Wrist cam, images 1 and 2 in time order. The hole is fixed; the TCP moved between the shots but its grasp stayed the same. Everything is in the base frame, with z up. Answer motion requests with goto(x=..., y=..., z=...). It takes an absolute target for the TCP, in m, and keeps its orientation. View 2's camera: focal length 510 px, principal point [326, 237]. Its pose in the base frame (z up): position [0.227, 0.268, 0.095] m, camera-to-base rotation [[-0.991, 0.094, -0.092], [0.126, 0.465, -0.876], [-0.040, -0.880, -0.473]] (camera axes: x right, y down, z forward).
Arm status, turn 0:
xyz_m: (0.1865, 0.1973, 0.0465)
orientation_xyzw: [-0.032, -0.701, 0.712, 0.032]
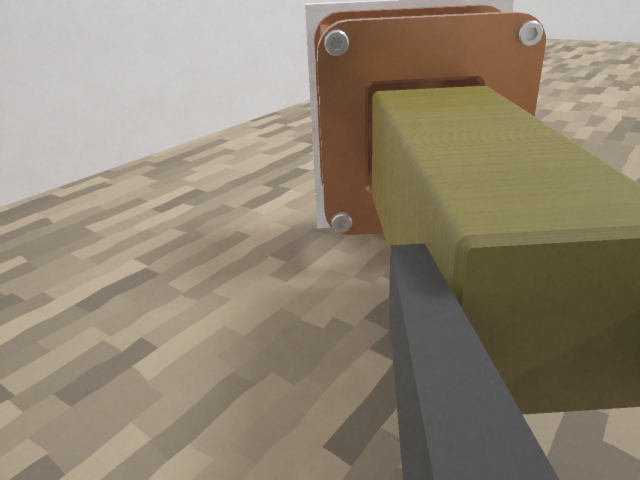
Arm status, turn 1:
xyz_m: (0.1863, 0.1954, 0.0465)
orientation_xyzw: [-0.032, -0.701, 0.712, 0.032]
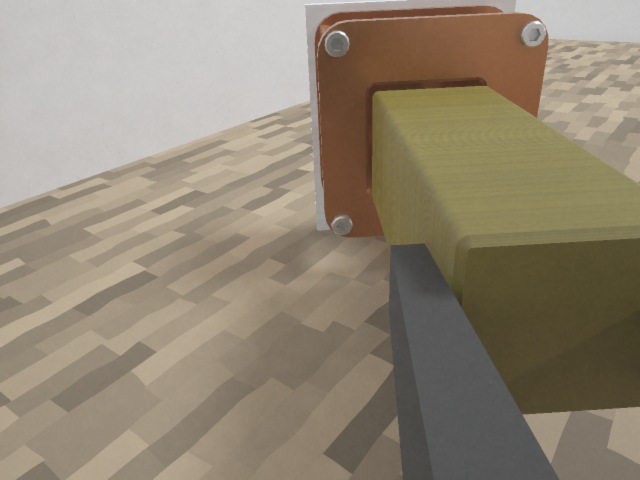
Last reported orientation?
[-0.032, -0.701, 0.712, 0.032]

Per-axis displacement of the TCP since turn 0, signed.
(-0.0002, -0.0019, 0.0000)

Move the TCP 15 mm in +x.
goto(x=0.2013, y=0.1954, z=0.0465)
